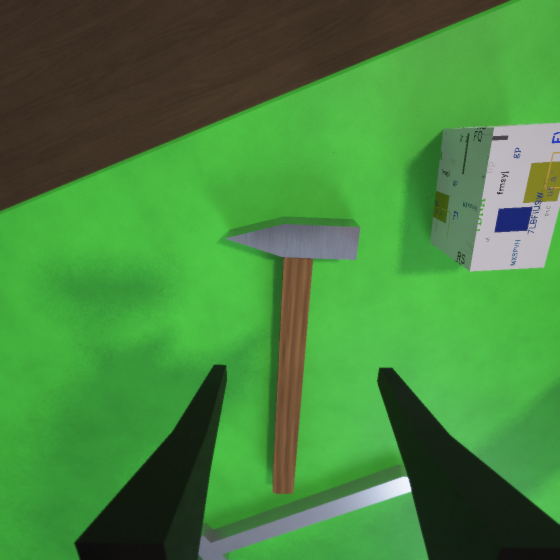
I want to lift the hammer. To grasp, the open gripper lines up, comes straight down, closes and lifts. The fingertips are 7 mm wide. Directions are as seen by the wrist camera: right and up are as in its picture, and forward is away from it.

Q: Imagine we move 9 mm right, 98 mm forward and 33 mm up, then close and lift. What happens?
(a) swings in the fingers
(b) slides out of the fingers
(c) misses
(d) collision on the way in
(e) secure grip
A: c

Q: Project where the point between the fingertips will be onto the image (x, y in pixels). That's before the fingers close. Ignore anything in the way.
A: (306, 281)
